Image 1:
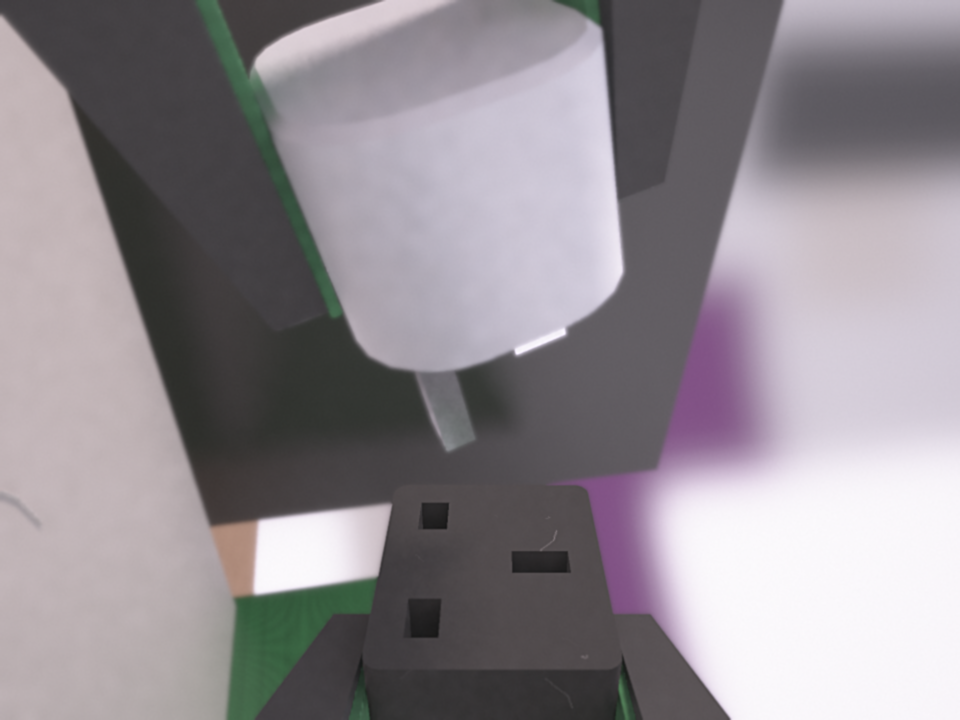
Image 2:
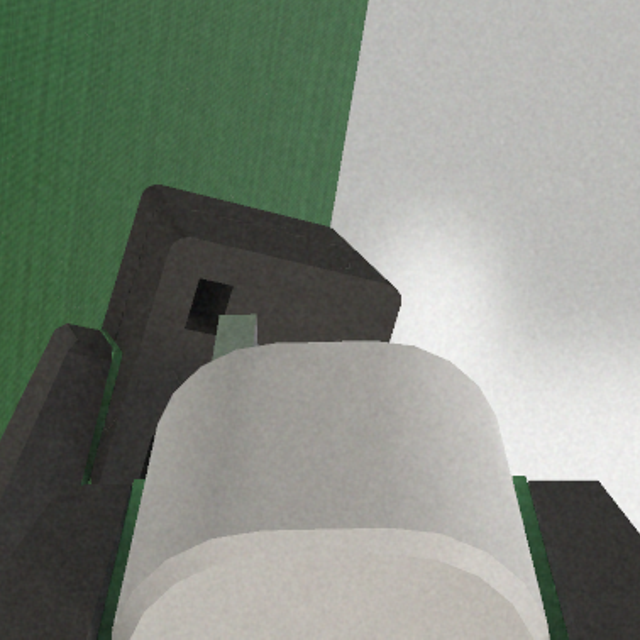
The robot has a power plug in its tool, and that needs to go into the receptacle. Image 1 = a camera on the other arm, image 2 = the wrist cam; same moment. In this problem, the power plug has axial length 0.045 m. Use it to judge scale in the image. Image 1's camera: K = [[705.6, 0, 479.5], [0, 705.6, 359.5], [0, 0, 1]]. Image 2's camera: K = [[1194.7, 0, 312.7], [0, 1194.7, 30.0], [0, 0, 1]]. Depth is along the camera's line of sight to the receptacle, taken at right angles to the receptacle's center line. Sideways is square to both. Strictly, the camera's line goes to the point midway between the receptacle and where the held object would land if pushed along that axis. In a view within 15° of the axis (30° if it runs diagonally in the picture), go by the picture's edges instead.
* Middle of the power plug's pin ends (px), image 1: (489, 359)
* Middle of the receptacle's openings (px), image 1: (491, 561)
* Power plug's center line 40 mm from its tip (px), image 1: (418, 87)
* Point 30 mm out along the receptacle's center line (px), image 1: (490, 388)
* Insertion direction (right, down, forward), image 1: [0.01, 0.90, 0.44]
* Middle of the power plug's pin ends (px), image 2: (329, 423)
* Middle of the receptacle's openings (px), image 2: (251, 399)
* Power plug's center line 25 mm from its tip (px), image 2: (331, 584)
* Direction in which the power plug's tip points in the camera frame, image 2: [0.01, -0.27, 0.96]
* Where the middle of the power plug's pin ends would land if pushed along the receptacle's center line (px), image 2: (270, 333)
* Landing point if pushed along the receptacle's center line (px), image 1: (490, 522)

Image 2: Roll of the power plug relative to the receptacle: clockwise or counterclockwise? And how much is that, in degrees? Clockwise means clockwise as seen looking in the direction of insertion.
Counterclockwise, 20.4 degrees

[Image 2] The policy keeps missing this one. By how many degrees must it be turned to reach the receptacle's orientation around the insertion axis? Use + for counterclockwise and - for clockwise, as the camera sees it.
-20.4°

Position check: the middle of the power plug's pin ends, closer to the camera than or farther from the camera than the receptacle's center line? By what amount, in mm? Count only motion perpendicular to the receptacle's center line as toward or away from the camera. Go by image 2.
Closer, 6.6 mm

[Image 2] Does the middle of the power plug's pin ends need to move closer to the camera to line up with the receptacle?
No

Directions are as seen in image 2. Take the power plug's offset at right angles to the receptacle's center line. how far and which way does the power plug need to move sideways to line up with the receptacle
6.6 mm left

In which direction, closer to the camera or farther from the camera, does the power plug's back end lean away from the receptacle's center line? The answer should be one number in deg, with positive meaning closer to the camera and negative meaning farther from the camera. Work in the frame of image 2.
-2.2

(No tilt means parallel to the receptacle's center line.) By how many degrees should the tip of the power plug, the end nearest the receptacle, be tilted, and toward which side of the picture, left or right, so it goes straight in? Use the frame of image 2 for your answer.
17.9° to the left

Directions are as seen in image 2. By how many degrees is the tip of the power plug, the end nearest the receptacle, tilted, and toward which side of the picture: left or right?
17.9° to the right

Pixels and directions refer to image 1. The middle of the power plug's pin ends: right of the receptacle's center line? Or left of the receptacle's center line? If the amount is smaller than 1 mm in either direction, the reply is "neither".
neither

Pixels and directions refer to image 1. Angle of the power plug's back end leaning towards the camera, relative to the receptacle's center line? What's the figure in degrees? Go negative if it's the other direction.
14.4

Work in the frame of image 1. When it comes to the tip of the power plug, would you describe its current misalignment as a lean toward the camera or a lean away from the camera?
Away
